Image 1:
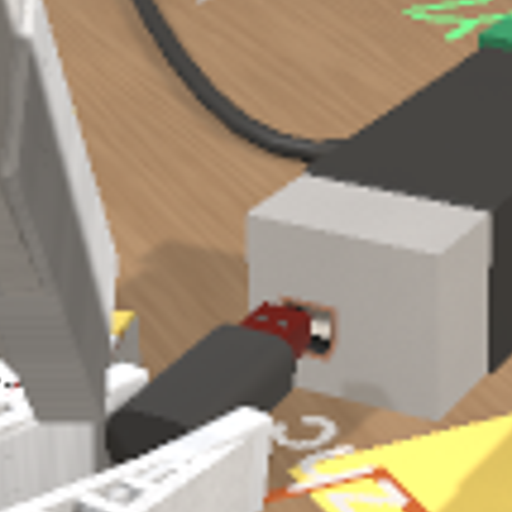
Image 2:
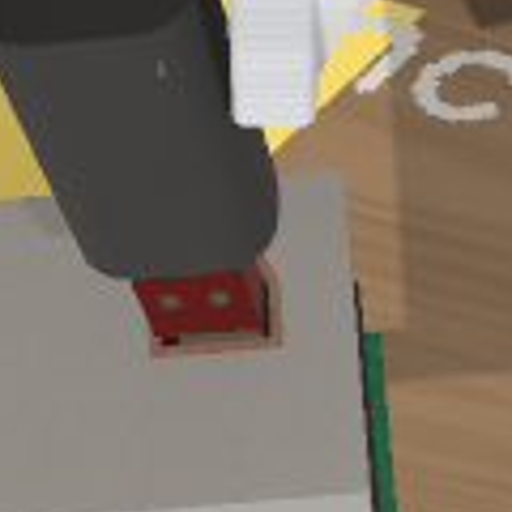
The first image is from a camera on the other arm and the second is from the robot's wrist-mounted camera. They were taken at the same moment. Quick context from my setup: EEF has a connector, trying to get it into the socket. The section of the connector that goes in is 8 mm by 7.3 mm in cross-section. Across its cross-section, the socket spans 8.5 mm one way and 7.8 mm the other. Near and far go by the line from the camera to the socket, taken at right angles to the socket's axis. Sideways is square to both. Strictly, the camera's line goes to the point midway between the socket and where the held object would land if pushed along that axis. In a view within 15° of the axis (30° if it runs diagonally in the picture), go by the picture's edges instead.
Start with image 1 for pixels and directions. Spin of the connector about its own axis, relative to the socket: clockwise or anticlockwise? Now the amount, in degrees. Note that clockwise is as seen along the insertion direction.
clockwise, 3°

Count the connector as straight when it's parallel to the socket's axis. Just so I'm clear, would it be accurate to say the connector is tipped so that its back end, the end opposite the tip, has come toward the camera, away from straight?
Yes

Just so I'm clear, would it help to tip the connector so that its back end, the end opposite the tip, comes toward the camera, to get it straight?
No

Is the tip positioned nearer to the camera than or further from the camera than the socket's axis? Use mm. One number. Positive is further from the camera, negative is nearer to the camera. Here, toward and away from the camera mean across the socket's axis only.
-2

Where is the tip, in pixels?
(287, 328)

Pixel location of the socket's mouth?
(308, 329)

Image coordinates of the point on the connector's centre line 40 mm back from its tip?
(162, 440)

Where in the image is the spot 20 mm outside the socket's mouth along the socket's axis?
(241, 383)

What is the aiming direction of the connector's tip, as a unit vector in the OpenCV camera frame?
[0.36, -0.41, 0.84]

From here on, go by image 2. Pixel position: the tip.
(209, 290)

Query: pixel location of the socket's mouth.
(214, 298)

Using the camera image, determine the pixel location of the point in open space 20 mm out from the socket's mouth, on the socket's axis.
(186, 158)

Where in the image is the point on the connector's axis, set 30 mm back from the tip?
(126, 79)

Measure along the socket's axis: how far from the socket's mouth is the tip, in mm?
6 mm

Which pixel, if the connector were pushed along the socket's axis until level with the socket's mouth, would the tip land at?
(217, 329)

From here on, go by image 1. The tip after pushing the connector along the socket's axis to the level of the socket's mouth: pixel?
(307, 313)

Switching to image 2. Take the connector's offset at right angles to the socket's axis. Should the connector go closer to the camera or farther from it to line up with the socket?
Farther

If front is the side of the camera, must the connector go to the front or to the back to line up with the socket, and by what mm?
To the back, 3 mm.
